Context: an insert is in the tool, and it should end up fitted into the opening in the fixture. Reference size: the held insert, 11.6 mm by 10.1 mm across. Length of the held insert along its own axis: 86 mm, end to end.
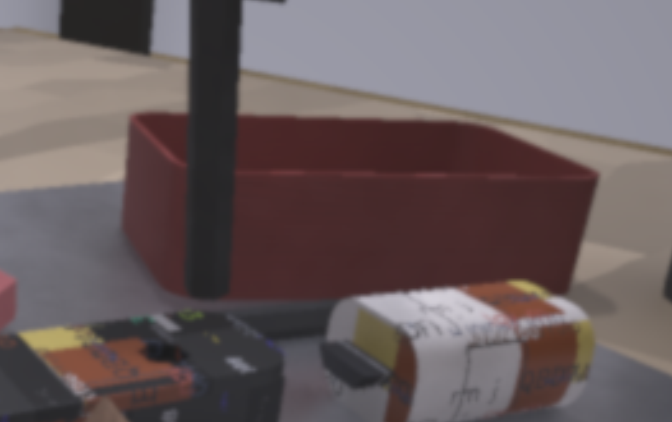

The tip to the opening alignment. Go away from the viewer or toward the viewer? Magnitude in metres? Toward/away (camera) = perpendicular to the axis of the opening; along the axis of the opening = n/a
toward, 0.0068 m

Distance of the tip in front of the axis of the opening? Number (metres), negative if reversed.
-0.0068

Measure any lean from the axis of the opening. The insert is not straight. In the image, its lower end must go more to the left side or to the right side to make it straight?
left

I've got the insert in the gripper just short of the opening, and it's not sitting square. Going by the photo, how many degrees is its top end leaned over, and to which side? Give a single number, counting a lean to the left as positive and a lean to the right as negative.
4°

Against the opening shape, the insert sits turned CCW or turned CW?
CW

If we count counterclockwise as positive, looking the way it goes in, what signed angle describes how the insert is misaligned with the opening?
-14°

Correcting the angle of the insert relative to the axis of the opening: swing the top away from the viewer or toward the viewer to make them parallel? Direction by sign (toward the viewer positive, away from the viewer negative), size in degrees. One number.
-8
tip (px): (206, 290)
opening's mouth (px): (163, 353)
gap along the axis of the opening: 0.0152 m
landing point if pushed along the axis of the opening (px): (200, 346)
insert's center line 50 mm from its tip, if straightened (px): (230, 85)
